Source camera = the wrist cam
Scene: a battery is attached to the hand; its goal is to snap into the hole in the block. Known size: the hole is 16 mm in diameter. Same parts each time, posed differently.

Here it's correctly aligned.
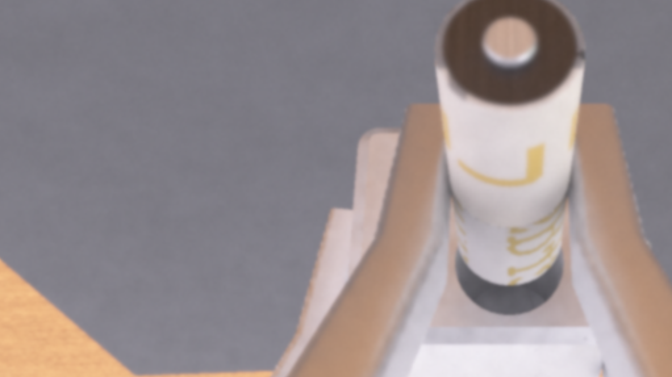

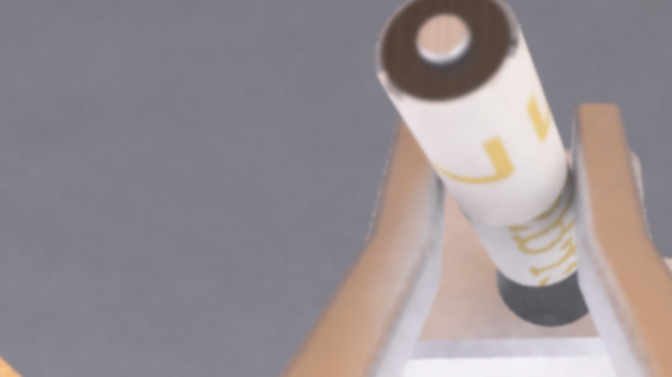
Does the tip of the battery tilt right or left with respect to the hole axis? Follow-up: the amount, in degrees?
11° right
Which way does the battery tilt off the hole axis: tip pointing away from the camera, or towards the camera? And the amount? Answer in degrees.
5° away

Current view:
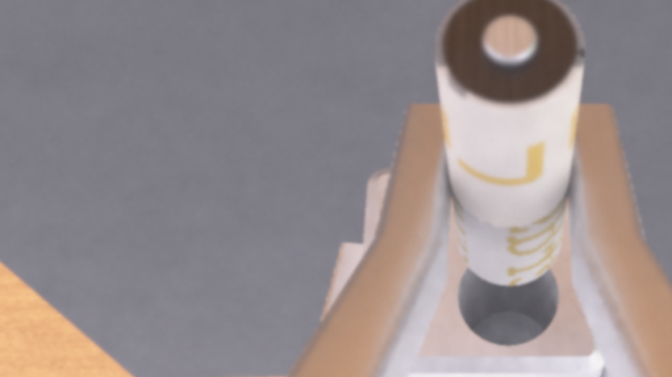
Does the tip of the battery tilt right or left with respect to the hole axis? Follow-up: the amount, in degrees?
0°
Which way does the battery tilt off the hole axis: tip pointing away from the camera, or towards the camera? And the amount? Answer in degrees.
0°

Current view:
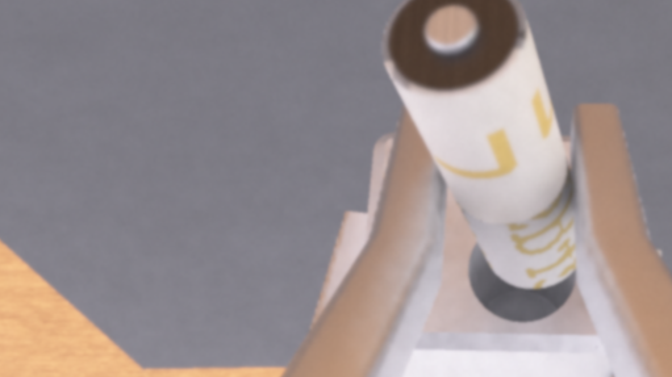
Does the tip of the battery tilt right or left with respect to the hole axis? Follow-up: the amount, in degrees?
11° right
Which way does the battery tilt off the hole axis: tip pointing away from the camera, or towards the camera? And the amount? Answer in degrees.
2° towards
